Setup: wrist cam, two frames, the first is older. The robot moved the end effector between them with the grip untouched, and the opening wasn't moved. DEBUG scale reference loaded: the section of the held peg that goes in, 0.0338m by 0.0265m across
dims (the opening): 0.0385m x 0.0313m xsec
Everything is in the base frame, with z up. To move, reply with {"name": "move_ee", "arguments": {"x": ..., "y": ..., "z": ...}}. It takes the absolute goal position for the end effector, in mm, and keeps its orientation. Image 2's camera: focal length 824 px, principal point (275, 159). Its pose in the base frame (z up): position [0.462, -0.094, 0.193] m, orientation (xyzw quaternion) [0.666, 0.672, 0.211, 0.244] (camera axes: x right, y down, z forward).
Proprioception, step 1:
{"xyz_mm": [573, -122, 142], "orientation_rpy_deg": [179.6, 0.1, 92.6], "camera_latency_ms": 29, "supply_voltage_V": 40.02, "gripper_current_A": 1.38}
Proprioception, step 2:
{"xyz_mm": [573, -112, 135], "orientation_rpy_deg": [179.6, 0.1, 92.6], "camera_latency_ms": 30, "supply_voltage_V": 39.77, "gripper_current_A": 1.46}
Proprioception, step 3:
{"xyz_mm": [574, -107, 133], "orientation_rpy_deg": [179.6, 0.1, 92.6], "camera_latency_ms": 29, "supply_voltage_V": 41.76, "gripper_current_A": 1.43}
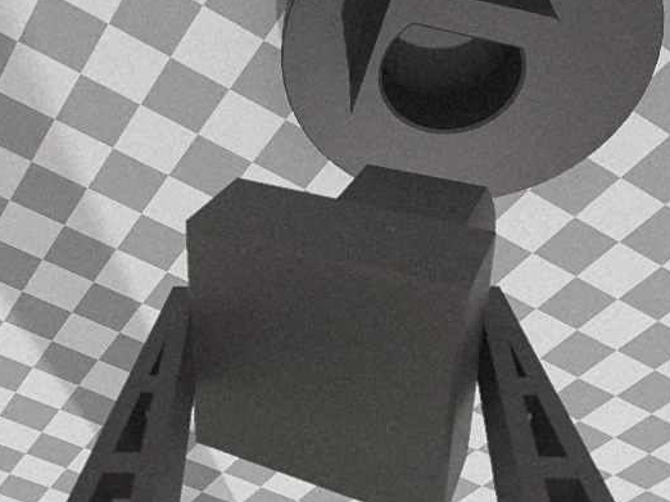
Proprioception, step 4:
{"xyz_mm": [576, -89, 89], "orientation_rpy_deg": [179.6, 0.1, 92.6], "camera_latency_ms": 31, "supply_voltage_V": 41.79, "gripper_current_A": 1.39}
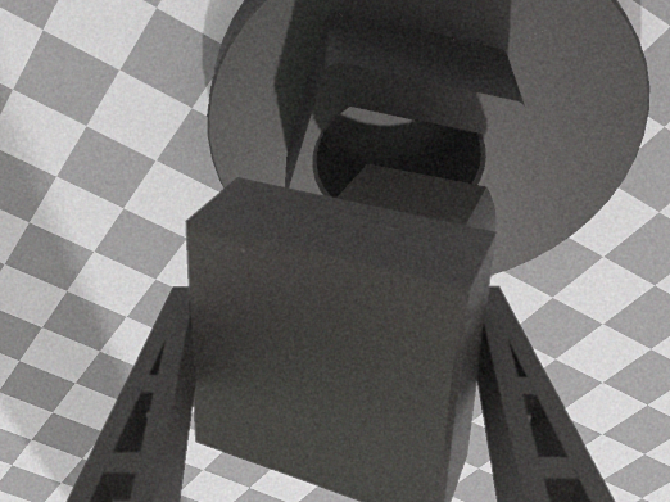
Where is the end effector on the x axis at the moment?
576 mm

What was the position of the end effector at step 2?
[573, -112, 135]

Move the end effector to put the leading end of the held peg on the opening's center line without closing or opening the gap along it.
{"name": "move_ee", "arguments": {"x": 569, "y": -95, "z": 89}}
